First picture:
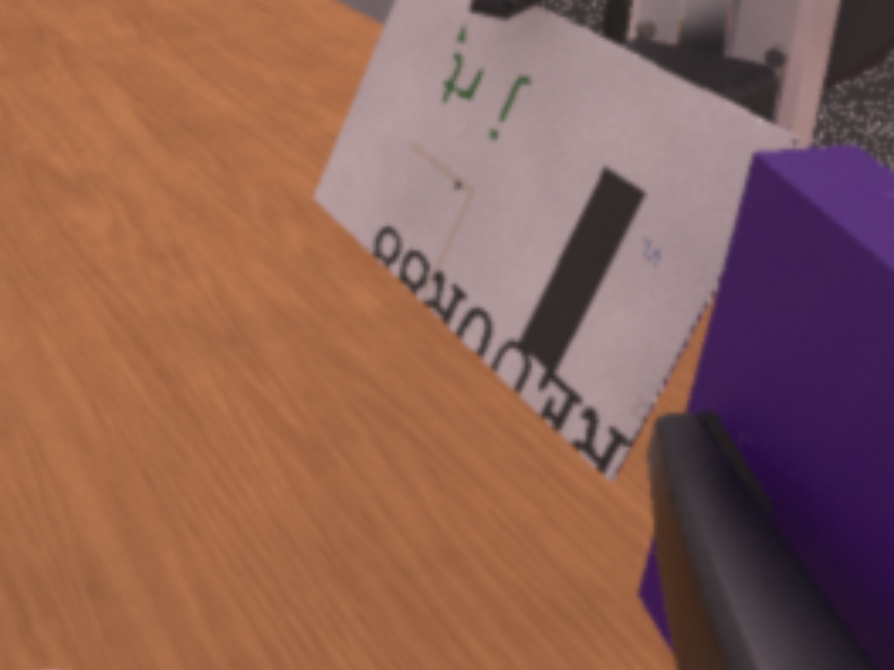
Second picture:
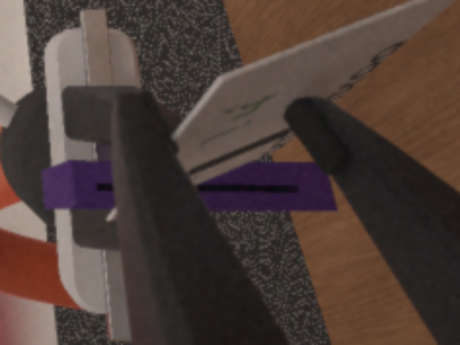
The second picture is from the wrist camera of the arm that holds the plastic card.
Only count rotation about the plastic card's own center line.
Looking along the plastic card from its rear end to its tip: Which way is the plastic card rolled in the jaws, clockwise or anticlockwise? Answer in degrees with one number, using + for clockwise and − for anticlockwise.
-20

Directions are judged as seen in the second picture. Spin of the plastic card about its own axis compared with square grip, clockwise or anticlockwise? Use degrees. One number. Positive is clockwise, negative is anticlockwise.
-20

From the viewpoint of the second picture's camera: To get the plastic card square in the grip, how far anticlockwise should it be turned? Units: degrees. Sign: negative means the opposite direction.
-20

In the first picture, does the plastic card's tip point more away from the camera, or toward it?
toward
